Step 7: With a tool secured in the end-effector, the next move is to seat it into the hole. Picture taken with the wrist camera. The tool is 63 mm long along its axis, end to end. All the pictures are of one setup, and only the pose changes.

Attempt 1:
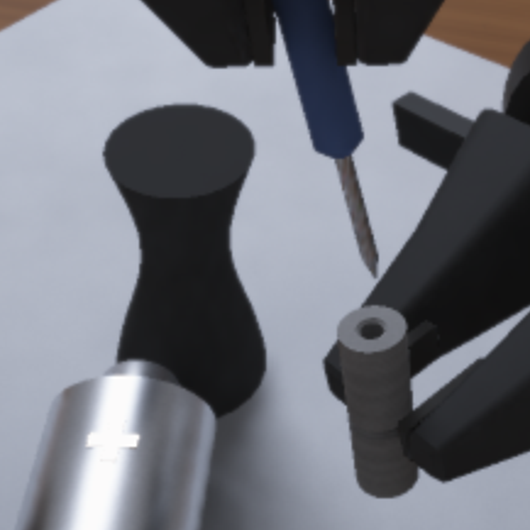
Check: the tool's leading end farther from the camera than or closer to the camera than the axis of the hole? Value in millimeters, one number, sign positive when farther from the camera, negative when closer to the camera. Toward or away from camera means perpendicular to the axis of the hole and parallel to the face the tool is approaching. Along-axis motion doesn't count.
0.8
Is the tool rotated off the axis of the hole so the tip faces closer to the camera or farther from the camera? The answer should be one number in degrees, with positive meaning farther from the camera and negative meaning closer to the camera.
-4
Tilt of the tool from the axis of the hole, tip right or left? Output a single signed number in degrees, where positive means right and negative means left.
8
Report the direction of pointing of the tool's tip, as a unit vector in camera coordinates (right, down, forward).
[0.22, 0.88, 0.42]

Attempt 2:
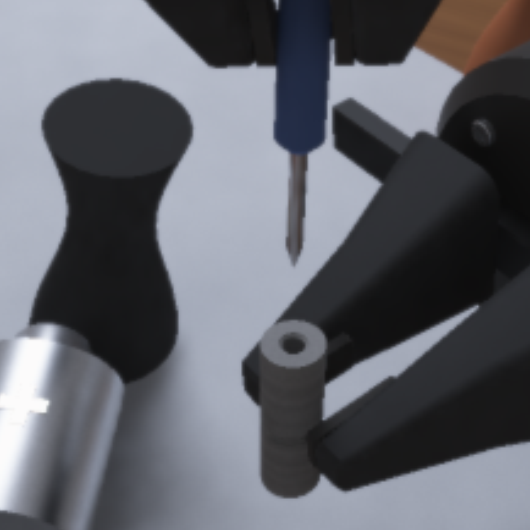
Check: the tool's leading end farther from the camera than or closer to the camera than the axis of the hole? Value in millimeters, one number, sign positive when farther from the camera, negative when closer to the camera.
0.0
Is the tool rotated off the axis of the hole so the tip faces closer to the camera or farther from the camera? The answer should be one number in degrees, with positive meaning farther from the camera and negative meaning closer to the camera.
-1
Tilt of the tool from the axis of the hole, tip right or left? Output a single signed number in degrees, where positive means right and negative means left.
-1
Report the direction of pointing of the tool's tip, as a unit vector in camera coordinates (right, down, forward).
[-0.08, 0.85, 0.52]

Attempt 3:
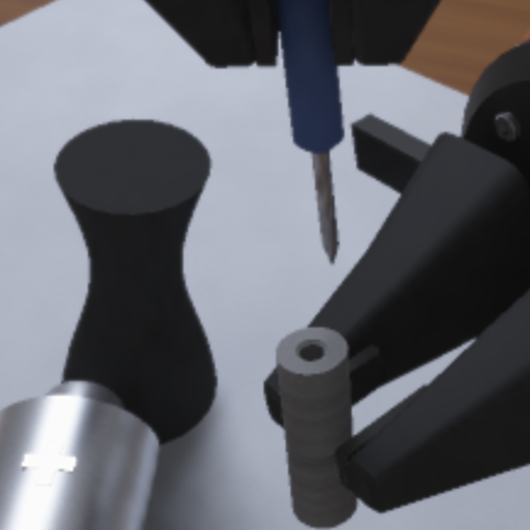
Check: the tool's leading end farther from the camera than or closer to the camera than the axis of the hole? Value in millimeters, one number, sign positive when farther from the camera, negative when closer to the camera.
9.1
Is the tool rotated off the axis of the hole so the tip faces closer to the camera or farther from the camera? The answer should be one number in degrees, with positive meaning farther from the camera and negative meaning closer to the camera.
5
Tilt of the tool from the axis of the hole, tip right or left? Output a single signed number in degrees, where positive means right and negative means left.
2
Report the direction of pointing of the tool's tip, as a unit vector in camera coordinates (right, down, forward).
[0.06, 0.84, 0.53]

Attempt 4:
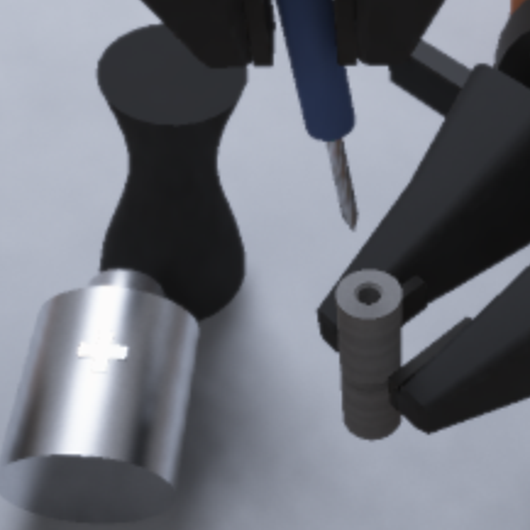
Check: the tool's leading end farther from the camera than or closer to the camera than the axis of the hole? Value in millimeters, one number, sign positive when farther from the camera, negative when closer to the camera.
3.9
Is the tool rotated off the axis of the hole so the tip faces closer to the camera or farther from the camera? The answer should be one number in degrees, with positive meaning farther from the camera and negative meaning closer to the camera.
5
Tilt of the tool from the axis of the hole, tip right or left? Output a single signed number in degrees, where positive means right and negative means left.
6
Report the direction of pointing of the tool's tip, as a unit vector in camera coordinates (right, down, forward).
[0.12, 0.73, 0.67]

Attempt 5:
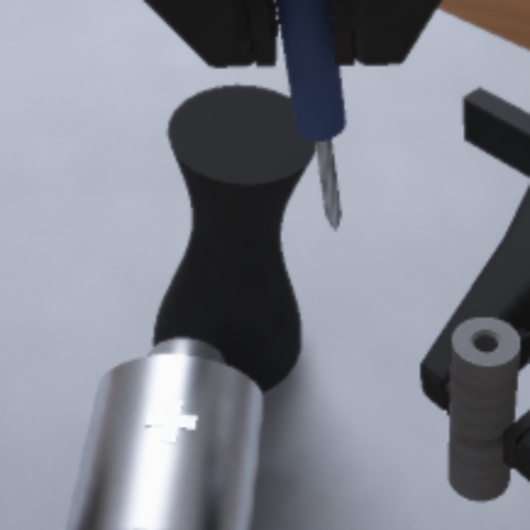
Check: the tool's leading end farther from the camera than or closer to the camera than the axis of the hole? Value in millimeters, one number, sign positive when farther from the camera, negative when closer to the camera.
10.2
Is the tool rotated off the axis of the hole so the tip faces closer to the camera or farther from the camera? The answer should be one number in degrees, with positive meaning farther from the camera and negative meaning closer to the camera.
11
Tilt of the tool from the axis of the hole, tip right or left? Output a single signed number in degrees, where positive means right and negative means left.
3
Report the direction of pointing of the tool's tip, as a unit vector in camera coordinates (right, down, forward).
[0.06, 0.73, 0.68]

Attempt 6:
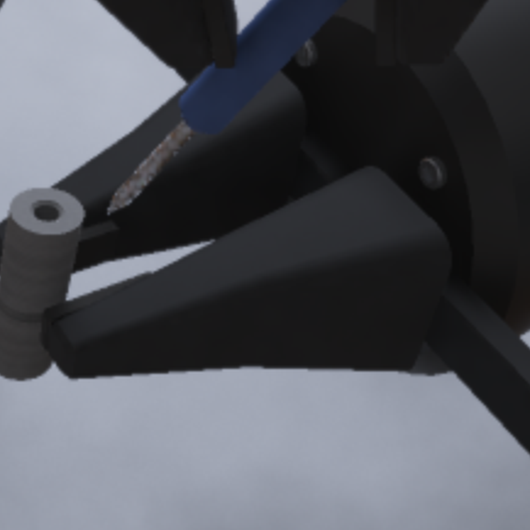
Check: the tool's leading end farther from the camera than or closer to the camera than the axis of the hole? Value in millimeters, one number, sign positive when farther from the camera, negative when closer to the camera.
-0.9
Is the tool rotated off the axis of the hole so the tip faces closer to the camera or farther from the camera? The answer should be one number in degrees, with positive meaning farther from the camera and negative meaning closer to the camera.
3
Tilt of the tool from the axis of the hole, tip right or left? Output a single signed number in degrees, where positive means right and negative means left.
-23
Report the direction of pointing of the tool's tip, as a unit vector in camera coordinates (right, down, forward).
[-0.66, 0.63, 0.41]

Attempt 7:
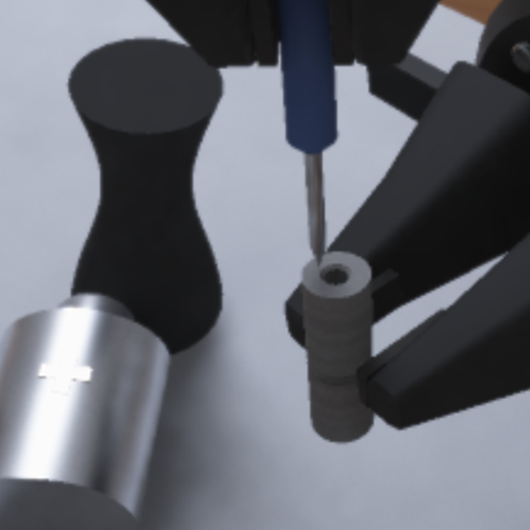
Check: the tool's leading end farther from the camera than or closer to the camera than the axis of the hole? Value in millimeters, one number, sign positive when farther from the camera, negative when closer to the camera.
2.0
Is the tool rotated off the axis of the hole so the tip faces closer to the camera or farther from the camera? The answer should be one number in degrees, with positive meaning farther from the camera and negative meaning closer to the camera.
0
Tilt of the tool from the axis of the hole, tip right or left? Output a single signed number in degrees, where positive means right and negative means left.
0
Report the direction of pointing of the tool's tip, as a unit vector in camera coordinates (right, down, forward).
[0.01, 0.85, 0.53]
